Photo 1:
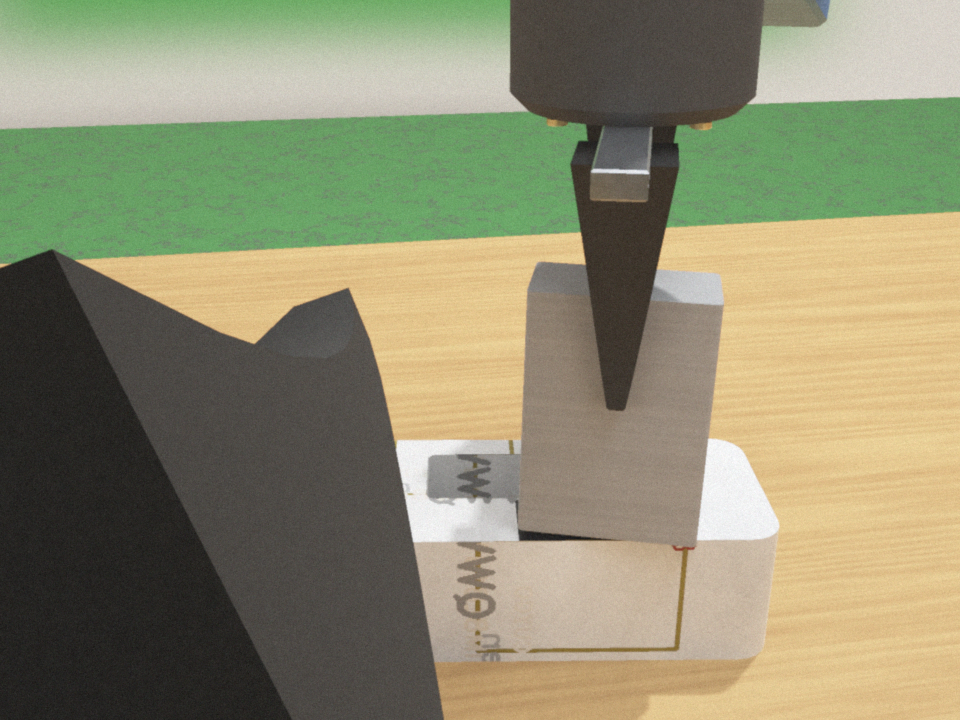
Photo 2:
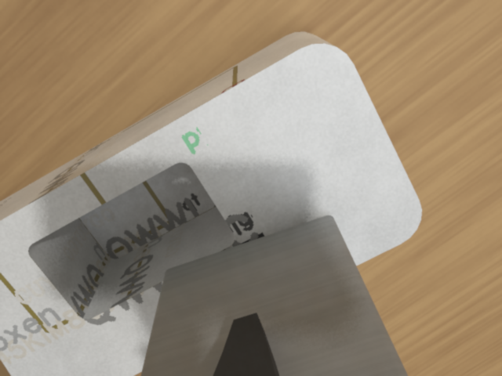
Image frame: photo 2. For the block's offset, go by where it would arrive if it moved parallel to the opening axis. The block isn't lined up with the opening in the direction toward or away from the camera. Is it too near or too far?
Too far

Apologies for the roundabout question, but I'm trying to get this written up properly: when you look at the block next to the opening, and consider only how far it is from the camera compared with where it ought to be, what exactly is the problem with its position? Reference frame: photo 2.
It's too far from the camera

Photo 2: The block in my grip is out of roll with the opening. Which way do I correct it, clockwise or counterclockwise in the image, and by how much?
Counterclockwise, by 10°.

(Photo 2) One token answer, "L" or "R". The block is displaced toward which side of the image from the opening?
R

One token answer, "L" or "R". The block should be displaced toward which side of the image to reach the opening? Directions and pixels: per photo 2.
L

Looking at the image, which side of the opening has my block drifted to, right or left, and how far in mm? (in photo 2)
Right, 36.4 mm
